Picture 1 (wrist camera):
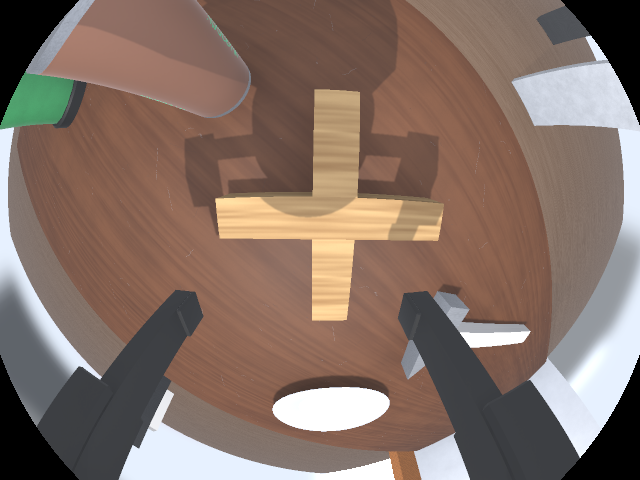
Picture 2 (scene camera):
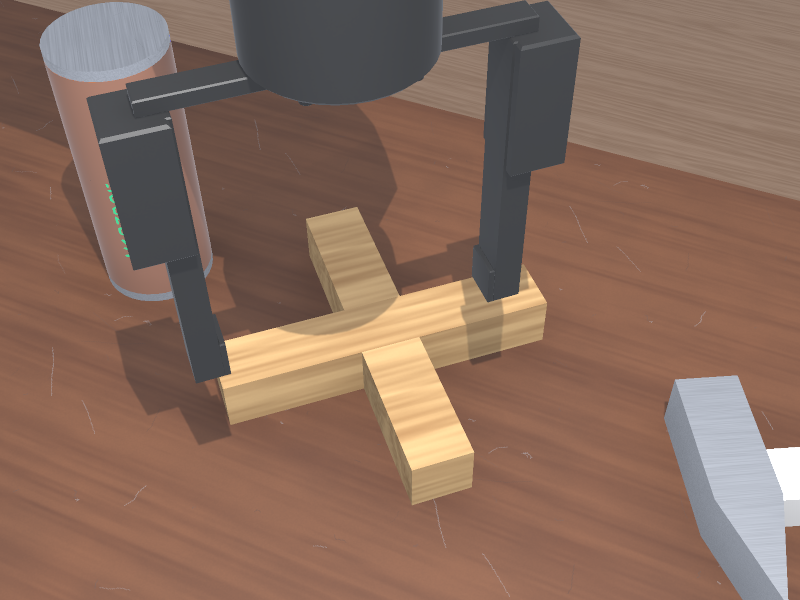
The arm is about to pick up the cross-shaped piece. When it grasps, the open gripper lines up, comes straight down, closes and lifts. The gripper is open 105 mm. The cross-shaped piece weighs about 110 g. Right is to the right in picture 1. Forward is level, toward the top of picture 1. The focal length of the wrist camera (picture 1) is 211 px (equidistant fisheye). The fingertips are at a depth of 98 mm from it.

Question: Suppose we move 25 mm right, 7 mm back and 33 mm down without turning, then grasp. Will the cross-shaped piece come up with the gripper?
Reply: No.

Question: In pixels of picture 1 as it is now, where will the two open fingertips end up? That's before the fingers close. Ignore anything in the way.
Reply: (259, 286) and (415, 282)

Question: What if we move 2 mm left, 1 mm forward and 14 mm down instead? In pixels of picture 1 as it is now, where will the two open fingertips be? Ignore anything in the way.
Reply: (206, 289) and (388, 290)

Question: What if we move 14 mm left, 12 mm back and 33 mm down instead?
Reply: (207, 288) and (359, 291)
